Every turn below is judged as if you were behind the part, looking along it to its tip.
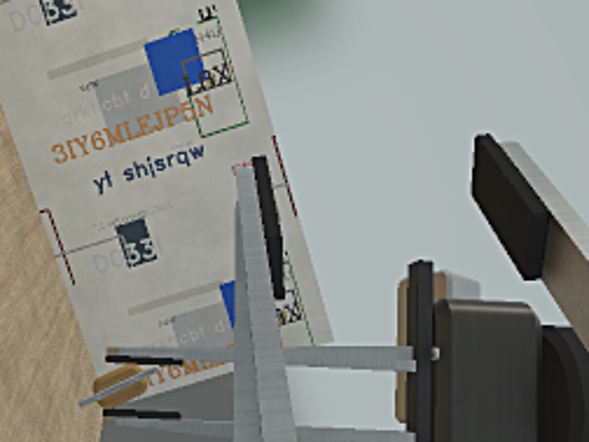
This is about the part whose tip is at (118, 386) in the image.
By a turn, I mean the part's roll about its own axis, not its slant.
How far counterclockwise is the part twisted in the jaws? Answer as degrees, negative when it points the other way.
-28
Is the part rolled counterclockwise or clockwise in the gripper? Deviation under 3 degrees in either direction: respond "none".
Clockwise
